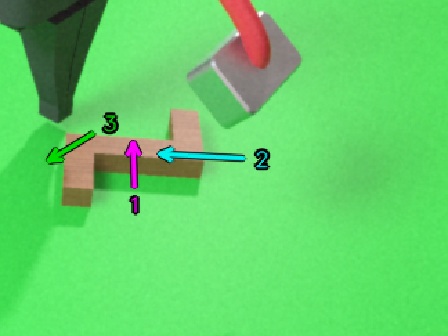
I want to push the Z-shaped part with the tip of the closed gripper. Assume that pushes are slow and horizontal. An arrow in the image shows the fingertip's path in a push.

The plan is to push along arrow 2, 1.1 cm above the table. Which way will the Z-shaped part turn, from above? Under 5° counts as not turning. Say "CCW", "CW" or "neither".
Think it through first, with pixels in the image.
The push goes from [243, 158] to [160, 153].
In the image, it goes mostly left.
The center of mass is at [133, 155].
The push's line passes through the center of mass.
Pushing left, through the center of mass, slides it with almost no turn.
Answer: neither
